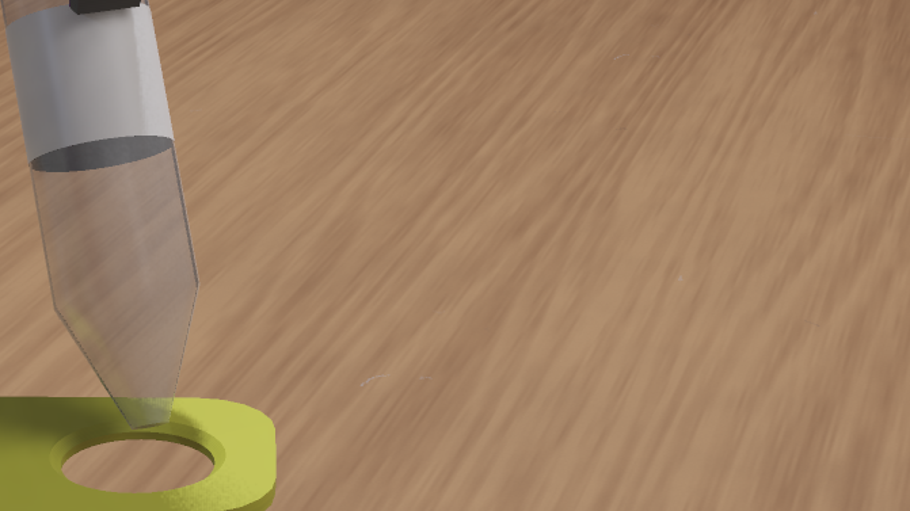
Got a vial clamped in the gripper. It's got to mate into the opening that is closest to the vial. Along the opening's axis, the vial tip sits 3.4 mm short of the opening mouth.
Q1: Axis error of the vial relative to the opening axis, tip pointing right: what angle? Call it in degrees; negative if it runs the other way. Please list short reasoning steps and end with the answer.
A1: Tip at (150, 425)
50 mm back along its center line: (104, 167)
If it were straight, that would be at (151, 173)
The difference has a component of 48.6 px left
At about 5.51 px/mm, that's 48.6 / 5.51 = 8.8 mm
Its tail end leans asin(8.8 / 50) = 10° that way, so its tip points right
So: +10

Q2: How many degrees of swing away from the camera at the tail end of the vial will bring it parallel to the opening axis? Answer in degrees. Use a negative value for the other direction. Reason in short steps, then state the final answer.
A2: If it were straight, the vial would be seen about 66° from end-on
It's seen about 95° from end-on
Its tail end leans 95 - 66 = 29° farther from the camera, so its tip points closer to the camera
So: -29

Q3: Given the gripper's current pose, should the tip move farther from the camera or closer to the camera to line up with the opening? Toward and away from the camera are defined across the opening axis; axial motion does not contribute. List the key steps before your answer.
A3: Tip at (150, 425), opening at (138, 455)
Gap along the axis ≈ 3.4 mm
Pushed straight in, it lands at (150, 442)
Its miss has a component of 12.6 px farther from the camera
Scale that way ≈ 2.26 px/mm
Offset = 12.6 / 2.26 = 5.6 mm
So: Closer
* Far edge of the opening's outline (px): (138, 423)
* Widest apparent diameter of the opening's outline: 154 px
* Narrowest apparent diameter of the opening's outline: 64 px
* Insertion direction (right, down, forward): [-0.07, 0.94, 0.33]
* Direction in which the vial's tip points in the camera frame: [0.20, 0.97, -0.13]
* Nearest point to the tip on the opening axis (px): (138, 438)
